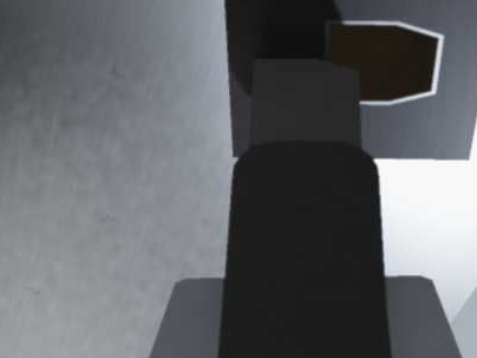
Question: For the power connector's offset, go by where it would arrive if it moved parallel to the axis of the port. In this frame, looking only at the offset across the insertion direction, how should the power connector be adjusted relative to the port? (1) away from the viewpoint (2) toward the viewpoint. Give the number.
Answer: 2

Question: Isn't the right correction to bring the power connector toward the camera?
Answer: Yes

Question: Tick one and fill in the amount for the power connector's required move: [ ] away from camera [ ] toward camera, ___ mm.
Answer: Toward camera, 2.9 mm

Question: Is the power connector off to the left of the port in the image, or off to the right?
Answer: It's off to the left.

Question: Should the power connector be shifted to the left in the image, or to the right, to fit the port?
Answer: It should be shifted to the right.
